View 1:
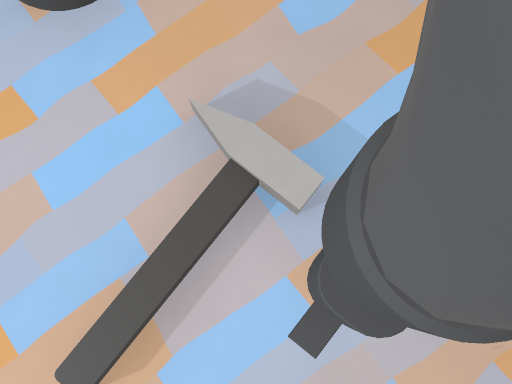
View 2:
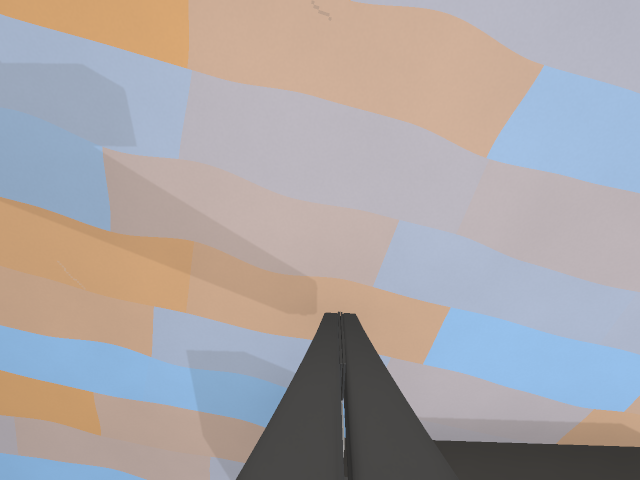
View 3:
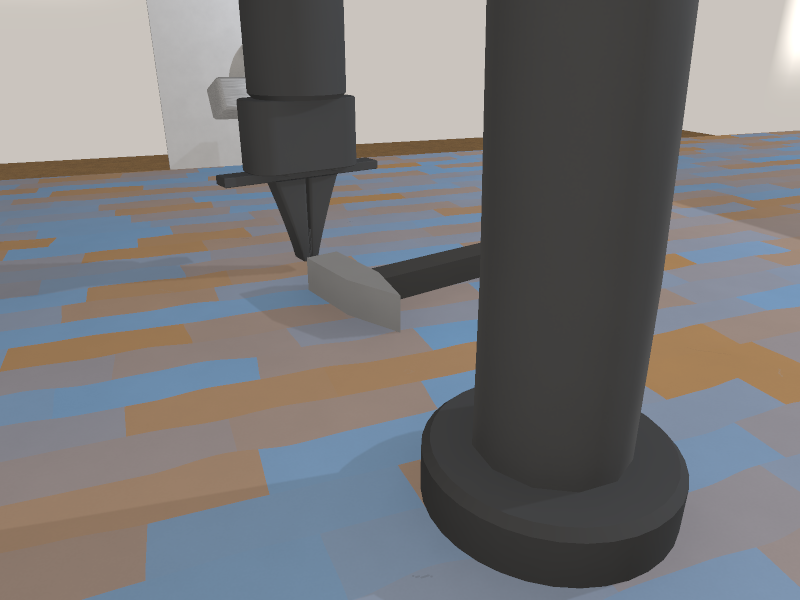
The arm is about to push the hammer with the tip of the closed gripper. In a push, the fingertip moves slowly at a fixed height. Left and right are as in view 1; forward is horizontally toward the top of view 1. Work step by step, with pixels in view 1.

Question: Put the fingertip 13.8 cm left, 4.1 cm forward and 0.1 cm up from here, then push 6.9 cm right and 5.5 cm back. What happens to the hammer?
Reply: Center of mass: (251, 170)
Path: (108, 179) to (230, 278)
Looking along the push, its line passes 5.4 cm right of the center of mass.
Pushing on the right turns it counterclockwise.
Answer: It slides, and turns counterclockwise by about 40° (seen from above).
